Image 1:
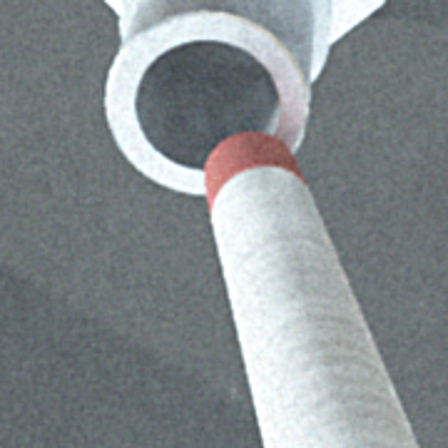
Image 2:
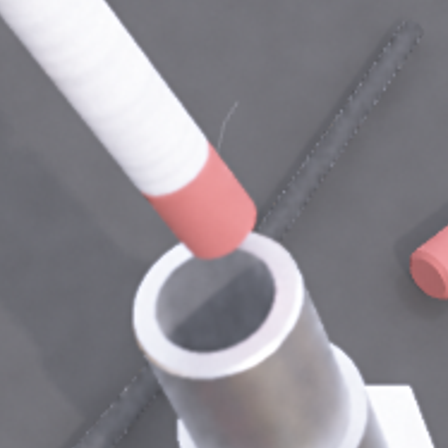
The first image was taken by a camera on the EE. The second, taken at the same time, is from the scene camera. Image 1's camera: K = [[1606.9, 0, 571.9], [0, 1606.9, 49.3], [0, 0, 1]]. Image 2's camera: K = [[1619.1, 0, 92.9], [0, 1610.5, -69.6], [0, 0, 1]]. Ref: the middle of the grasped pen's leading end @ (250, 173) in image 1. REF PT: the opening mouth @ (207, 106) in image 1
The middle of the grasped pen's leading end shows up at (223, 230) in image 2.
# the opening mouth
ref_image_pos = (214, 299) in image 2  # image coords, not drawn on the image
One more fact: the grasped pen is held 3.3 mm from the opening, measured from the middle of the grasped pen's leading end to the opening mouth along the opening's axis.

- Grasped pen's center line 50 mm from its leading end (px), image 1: (313, 366)
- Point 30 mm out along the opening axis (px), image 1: (178, 233)
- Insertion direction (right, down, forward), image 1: [-0.12, -0.35, 0.93]
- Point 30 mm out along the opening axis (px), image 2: (136, 140)
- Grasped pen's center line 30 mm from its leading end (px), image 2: (101, 71)
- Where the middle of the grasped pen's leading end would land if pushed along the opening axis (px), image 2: (230, 246)
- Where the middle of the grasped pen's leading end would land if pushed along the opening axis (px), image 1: (252, 160)
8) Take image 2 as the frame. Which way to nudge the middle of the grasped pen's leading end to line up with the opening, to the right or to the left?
Left
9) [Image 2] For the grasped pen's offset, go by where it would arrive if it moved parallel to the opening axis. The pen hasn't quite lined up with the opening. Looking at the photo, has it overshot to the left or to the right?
It has overshot to the right.
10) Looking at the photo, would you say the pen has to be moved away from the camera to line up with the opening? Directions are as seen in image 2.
No
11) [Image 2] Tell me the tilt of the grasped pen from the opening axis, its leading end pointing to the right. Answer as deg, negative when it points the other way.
9
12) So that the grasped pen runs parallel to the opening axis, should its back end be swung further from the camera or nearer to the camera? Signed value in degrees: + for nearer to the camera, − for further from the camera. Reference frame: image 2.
7
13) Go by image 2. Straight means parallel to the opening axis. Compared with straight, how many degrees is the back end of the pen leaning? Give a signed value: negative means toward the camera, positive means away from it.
+7°
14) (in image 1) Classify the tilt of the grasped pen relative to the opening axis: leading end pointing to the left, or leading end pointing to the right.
Left
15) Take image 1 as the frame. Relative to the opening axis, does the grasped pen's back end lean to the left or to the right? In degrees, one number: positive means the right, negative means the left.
8
